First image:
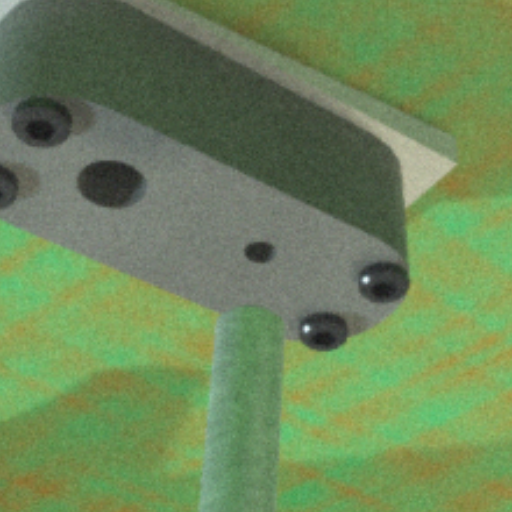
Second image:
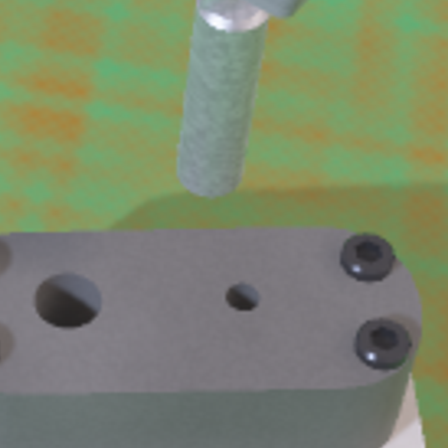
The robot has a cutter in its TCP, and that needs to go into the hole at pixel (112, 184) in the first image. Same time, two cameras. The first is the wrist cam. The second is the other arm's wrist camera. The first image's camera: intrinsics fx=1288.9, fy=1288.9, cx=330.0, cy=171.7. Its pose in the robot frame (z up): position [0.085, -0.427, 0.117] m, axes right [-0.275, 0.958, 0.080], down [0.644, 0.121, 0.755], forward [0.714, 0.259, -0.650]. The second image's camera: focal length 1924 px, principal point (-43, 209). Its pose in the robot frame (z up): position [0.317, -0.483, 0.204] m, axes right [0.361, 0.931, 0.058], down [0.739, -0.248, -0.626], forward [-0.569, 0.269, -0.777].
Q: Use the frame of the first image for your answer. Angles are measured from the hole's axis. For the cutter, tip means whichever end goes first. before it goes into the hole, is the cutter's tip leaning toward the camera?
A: yes
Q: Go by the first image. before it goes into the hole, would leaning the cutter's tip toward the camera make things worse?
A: yes
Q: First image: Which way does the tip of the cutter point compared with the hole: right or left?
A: Right
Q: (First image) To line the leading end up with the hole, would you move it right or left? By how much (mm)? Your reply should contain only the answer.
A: Left, 16.8 mm
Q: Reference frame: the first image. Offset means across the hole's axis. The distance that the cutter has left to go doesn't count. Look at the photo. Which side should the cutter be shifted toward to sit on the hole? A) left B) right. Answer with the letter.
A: A
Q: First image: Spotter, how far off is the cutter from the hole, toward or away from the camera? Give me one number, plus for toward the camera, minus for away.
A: -2.6 mm
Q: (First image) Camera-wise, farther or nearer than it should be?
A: Farther
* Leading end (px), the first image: (251, 320)
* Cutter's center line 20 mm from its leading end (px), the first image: (239, 487)
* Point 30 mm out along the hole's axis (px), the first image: (81, 405)
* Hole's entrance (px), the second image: (67, 300)
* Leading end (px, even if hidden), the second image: (209, 174)
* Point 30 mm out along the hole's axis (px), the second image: (73, 134)
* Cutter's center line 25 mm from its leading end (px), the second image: (229, 30)
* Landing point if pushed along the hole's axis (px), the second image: (198, 259)
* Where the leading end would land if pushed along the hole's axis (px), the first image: (255, 211)
